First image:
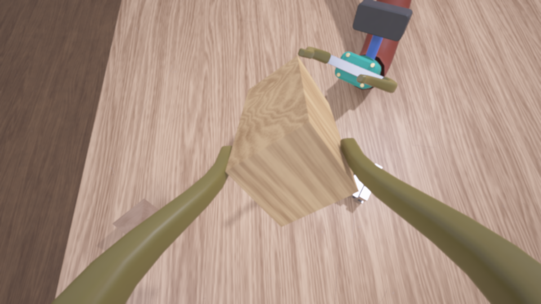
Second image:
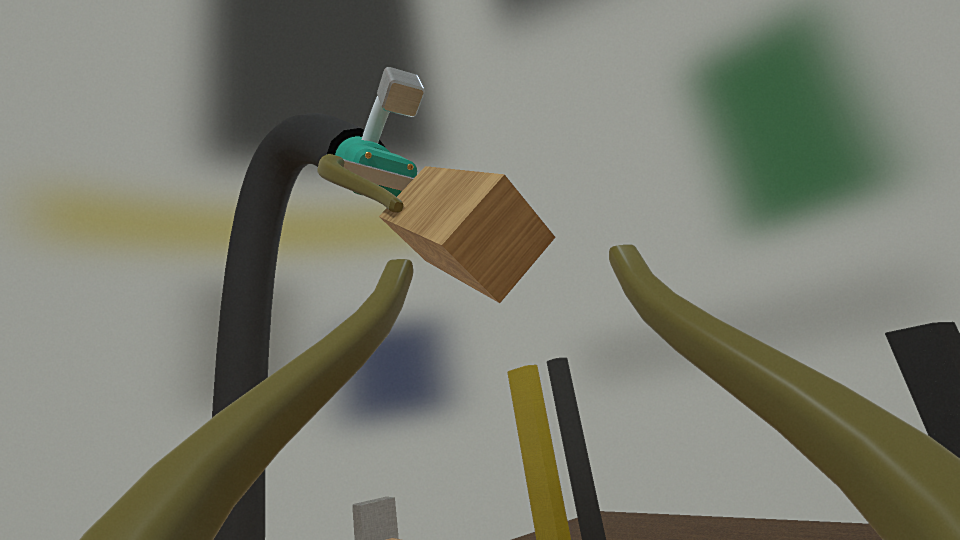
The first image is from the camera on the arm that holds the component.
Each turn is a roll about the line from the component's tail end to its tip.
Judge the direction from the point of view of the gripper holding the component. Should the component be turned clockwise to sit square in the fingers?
yes
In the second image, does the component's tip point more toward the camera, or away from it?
toward
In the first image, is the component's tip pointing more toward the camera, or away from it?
away
